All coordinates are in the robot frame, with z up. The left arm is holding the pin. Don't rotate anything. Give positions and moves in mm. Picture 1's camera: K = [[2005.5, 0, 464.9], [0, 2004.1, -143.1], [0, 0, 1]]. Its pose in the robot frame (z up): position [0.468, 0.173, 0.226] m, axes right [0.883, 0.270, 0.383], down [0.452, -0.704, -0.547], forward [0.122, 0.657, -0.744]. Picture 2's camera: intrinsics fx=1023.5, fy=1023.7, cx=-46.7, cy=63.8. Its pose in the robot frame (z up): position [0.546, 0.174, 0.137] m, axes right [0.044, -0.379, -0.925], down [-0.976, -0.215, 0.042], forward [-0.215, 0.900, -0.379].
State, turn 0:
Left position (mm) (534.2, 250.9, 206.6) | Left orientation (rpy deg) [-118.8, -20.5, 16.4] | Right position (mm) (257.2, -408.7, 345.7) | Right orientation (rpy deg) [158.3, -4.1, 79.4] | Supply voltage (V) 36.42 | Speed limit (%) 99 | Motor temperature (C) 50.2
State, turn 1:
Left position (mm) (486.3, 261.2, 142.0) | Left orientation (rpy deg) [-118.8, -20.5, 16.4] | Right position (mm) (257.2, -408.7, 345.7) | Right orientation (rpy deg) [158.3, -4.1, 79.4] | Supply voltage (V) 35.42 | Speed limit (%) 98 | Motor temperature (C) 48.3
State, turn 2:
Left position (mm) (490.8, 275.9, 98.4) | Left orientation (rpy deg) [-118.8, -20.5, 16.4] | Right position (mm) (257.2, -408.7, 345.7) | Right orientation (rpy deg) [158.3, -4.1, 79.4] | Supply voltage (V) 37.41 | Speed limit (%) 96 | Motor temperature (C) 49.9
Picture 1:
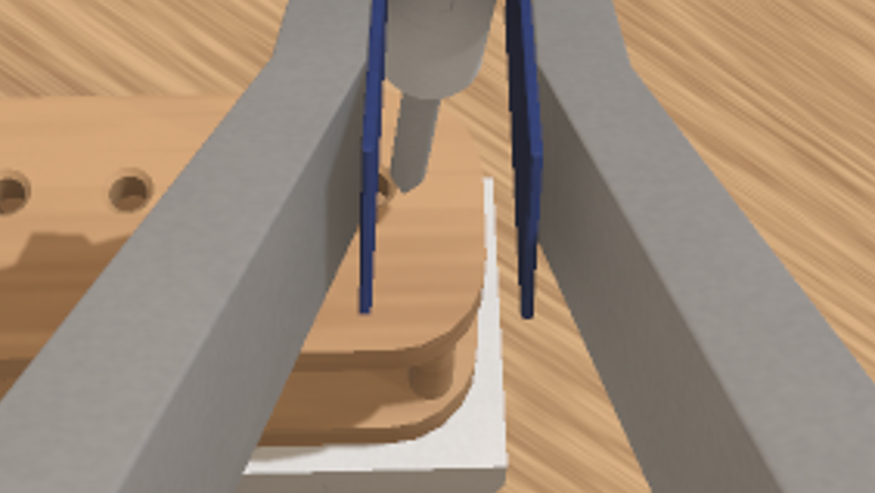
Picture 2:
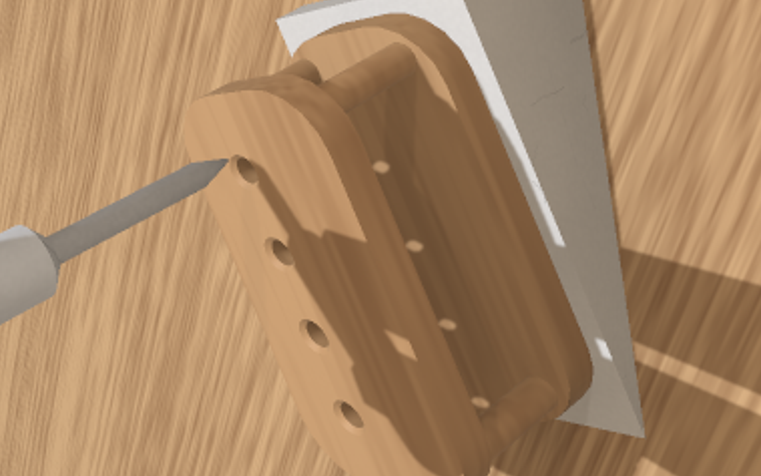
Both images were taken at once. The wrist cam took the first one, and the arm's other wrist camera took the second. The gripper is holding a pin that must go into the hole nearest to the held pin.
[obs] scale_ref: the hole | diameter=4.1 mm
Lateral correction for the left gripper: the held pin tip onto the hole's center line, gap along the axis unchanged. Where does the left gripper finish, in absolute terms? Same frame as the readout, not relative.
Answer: (487.0, 277.1, 97.2)
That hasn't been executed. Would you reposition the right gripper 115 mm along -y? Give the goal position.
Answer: (257.2, -523.7, 345.7)
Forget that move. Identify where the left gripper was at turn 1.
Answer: (486.3, 261.2, 142.0)
